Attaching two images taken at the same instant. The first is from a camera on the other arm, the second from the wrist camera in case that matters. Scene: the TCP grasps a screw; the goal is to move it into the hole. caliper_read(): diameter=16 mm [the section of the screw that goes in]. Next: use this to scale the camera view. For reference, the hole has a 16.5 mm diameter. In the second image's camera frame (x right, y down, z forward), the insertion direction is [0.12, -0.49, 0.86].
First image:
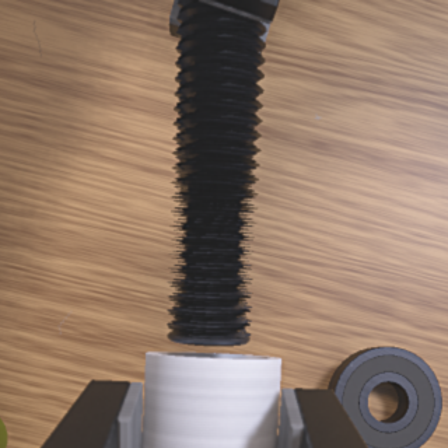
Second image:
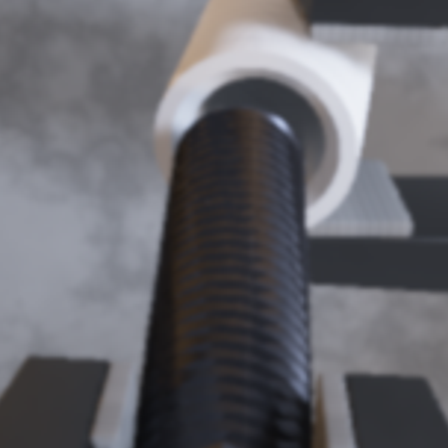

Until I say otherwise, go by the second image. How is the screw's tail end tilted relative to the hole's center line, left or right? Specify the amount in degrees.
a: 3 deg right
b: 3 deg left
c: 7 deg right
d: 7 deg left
c
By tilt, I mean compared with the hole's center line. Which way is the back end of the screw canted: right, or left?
It's canted right.
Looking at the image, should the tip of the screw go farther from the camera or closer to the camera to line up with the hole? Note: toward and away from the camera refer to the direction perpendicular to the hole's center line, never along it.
closer
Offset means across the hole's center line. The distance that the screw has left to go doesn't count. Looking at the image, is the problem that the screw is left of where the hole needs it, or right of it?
It's left of it.
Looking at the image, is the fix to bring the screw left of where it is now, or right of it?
The fix is to bring it right.
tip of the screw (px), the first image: x=208, y=340
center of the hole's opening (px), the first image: x=213, y=355
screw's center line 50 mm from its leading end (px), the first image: x=220, y=58
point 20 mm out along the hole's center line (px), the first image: x=218, y=245
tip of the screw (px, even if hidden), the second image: x=238, y=163
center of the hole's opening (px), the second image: x=255, y=147
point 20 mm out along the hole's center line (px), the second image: x=231, y=226
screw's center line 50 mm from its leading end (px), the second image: x=224, y=416
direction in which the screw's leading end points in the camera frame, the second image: [0.01, -0.51, 0.86]
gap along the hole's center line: 3 mm
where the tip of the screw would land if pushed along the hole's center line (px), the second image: x=241, y=153
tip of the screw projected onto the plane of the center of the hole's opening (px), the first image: x=207, y=355
